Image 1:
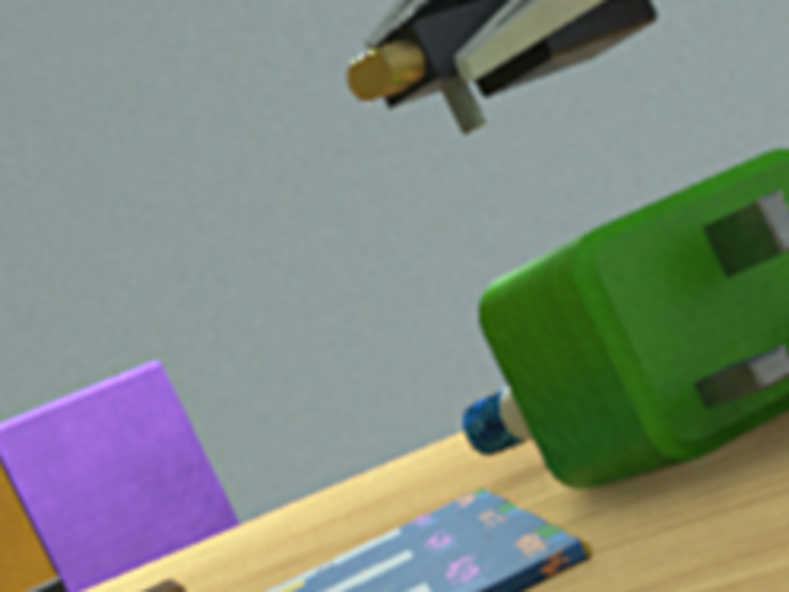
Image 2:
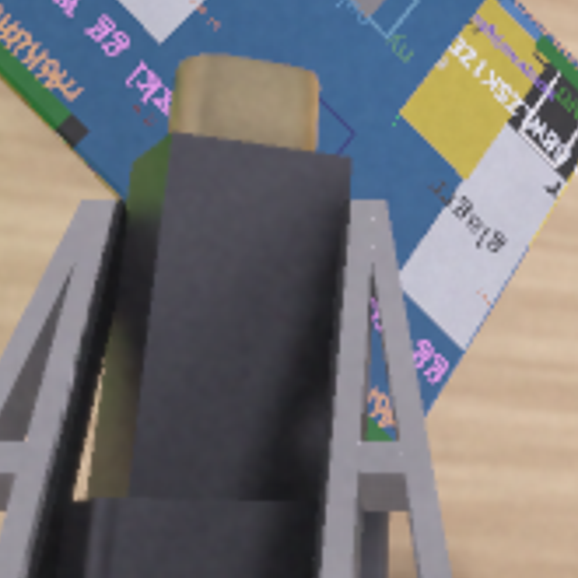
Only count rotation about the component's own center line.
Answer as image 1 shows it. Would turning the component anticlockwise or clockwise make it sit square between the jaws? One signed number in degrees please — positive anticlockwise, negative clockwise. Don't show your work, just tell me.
-29

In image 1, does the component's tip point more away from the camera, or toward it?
Toward
